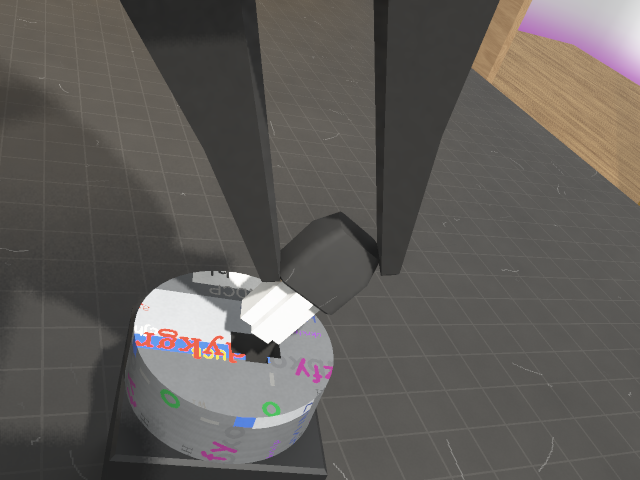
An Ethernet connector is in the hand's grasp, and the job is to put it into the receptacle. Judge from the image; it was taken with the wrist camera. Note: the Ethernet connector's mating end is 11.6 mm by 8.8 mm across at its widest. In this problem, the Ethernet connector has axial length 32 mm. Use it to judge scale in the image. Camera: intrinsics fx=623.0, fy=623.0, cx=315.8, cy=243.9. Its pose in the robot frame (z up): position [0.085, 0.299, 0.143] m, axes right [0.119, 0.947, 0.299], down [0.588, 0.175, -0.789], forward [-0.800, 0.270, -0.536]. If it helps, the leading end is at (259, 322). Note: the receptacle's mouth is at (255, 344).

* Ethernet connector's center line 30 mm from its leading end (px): (352, 242)
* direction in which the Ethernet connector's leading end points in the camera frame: [-0.69, 0.62, 0.36]
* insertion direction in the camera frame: [-0.30, 0.79, 0.54]
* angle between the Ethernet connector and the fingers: 48°
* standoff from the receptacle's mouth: 7.9 mm
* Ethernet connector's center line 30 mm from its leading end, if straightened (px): (296, 217)
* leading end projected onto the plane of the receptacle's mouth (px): (251, 346)

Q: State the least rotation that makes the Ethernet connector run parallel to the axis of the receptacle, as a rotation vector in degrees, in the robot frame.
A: [27, 0, 0]

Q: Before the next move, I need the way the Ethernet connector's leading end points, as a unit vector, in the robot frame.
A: [-0.01, -0.45, -0.89]

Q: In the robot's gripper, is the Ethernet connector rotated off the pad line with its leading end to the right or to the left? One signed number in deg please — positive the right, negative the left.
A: -47

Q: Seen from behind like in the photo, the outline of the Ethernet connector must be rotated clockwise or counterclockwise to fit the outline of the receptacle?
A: counterclockwise

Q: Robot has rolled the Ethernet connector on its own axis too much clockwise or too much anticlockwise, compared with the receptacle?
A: clockwise

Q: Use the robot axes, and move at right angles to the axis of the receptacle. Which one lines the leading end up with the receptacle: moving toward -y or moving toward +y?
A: +y

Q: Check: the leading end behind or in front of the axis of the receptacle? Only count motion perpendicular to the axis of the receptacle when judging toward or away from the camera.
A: in front

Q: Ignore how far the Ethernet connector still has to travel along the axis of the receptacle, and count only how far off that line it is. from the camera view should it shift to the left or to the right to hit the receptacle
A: to the right

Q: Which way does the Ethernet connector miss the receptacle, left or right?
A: left

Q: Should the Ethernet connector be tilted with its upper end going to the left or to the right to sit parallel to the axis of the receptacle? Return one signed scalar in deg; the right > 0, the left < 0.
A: -26

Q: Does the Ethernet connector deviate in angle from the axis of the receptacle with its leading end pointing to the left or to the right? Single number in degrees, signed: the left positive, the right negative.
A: +26

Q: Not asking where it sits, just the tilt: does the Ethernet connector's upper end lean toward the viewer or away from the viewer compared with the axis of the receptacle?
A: away

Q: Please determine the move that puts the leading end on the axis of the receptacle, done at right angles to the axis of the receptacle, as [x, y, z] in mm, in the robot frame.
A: [-0.8, 1.1, 0.0]
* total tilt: 27°
